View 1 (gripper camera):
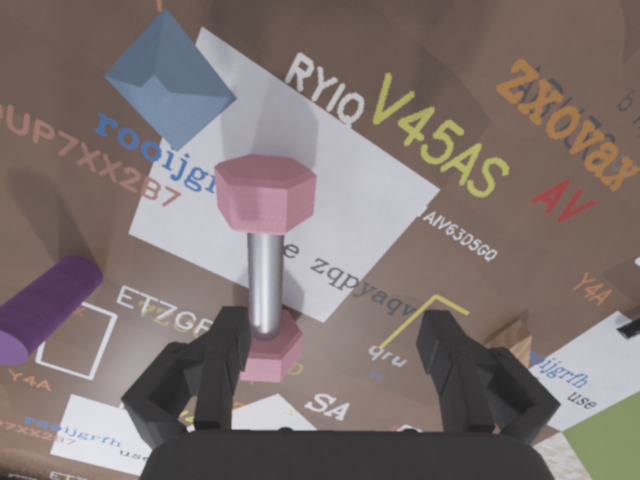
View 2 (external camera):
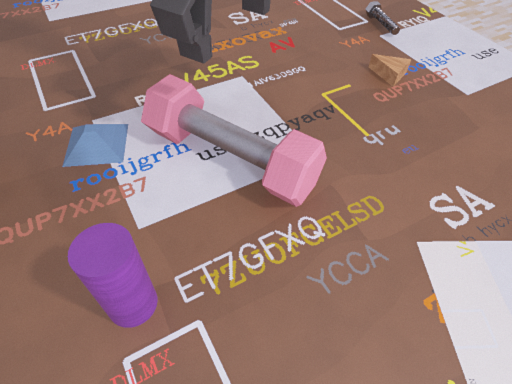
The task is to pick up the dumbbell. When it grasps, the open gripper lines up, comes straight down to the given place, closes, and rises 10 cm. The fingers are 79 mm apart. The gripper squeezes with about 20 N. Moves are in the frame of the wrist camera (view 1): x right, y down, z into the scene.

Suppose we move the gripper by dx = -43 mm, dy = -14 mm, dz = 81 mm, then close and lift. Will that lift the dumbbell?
Yes

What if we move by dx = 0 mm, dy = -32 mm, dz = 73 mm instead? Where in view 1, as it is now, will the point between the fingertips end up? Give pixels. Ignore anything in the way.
(329, 251)

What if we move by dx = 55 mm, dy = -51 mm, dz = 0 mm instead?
(453, 215)

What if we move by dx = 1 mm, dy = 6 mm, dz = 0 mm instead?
(337, 339)

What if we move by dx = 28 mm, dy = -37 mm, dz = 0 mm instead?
(394, 245)

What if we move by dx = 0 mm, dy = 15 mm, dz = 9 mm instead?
(334, 351)

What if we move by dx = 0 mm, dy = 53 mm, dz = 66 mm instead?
(330, 374)

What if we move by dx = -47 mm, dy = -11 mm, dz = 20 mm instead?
(245, 293)

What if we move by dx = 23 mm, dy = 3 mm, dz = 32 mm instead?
(372, 314)
